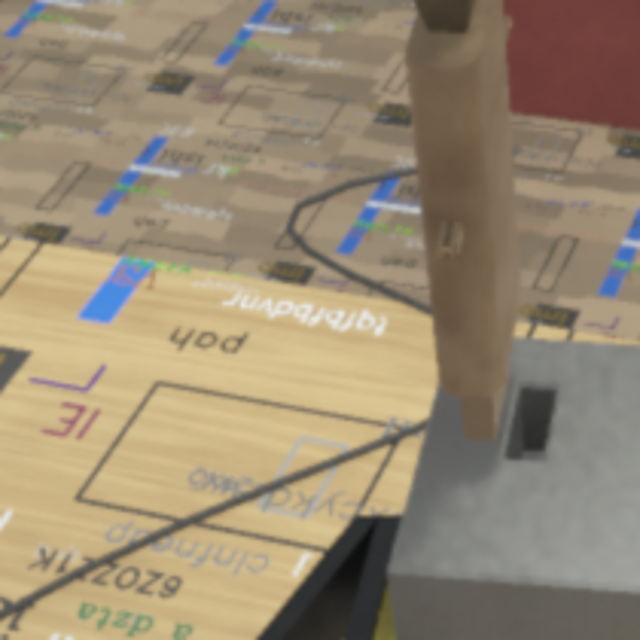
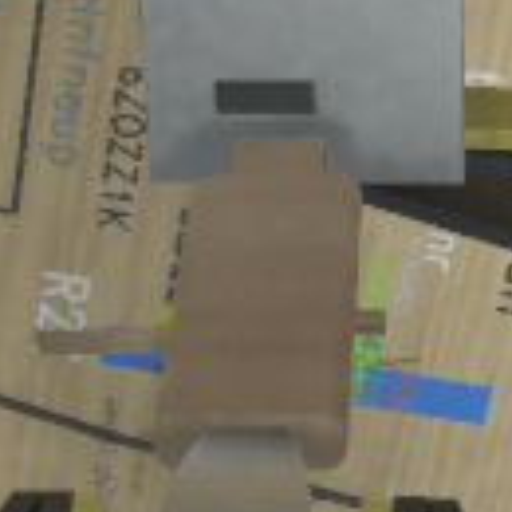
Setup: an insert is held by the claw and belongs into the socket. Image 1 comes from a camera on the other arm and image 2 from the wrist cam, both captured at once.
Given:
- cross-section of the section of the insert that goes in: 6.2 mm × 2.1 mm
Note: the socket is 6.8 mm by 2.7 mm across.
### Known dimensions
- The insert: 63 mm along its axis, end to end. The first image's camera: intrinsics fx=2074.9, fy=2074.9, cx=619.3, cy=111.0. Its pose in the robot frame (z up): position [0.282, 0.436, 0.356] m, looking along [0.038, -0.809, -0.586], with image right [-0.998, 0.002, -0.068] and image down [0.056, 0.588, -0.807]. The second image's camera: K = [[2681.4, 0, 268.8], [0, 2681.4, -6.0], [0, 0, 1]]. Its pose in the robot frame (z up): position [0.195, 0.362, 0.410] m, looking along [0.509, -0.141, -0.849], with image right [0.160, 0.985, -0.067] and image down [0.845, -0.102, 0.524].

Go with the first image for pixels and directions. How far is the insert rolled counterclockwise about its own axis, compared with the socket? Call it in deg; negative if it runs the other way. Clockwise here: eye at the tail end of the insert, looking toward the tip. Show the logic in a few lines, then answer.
Across its tip, its midline runs from [471, 407] to [502, 408]
Matched to the socket, that would run from [471, 407] to [502, 409]
So it's rolled about 1° counterclockwise
=> +1
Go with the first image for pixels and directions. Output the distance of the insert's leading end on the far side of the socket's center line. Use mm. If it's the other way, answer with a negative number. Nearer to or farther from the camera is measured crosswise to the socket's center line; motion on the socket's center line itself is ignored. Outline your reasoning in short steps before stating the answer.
The first image: tip at [487, 408], socket at [531, 420]
The second image: tip at [282, 149], socket at [264, 99]
Let g be the gap along the axis, d the offset away from the first image's camera, and s the offset to the right in the first image
s ≈ -2.8 mm
In the first image it looks 1.0 mm out along the axis: 0.7 g + 0.71 d + 0.01 s = 1.0
In the second image it looks 1.6 mm across the axis (right is positive): -0.94 d - 0.35 s = 1.6
Solving: g = 2.1 mm, d = -0.7 mm
=> -0.7
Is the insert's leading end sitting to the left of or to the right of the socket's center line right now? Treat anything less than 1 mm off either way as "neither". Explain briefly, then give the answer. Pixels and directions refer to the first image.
Tip at [487, 408], socket at [531, 420]
Gap along the axis ≈ 2.2 mm
Pushed straight in, it lands at [489, 431]
Its miss has a component of 42.4 px left
Scale that way ≈ 14.92 px/mm
Offset = 42.4 / 14.92 = 2.8 mm
=> left
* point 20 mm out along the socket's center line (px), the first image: [515, 189]
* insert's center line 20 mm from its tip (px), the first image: [467, 171]
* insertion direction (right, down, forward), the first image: [0.02, 0.80, 0.60]
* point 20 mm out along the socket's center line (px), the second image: [244, 267]
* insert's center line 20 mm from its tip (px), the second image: [262, 322]
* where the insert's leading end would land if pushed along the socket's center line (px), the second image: [284, 132]
